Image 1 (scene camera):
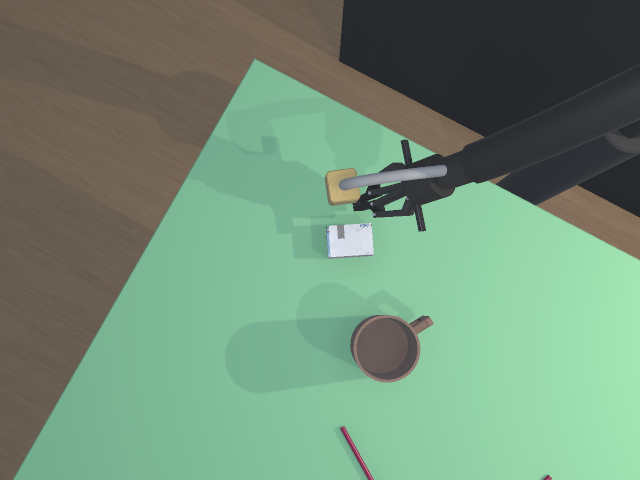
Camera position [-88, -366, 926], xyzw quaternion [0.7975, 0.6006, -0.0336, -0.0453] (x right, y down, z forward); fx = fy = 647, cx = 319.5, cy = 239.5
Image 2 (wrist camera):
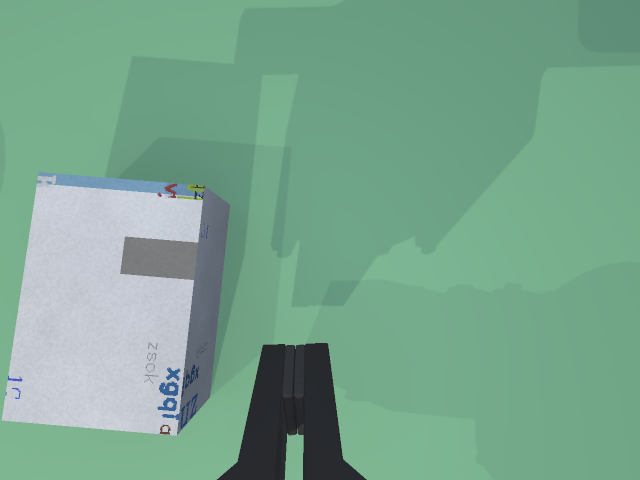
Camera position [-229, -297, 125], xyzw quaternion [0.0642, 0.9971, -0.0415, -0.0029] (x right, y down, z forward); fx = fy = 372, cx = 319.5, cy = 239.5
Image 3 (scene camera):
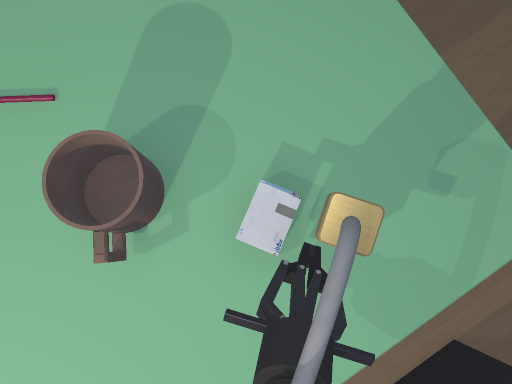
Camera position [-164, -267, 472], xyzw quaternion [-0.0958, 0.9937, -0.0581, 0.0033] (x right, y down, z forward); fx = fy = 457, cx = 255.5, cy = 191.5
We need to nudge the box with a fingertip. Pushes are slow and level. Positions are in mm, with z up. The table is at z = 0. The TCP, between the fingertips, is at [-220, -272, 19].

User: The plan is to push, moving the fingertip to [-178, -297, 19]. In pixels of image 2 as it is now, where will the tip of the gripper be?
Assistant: [140, 296]

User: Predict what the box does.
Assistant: It slides along with almost no turn.
